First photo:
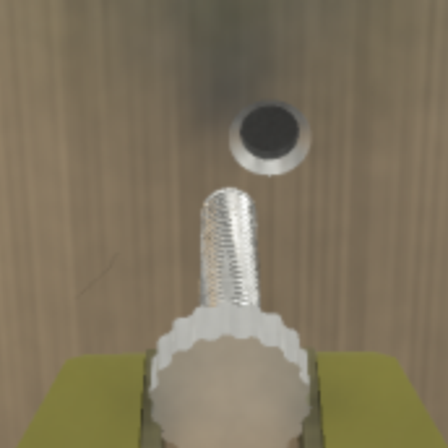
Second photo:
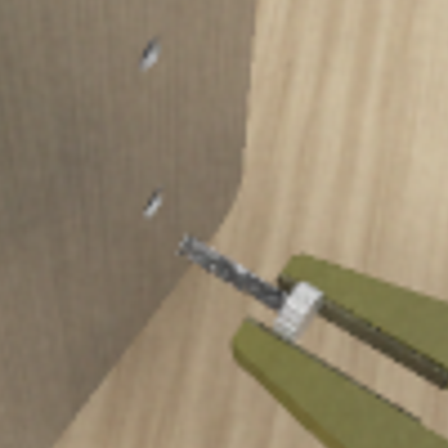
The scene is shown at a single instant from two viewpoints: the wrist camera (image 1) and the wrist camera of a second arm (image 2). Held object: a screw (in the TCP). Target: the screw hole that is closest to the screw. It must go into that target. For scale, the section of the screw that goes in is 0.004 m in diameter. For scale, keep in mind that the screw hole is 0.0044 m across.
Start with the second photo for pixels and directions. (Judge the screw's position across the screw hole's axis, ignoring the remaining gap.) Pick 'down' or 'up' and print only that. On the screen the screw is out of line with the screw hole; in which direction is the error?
down
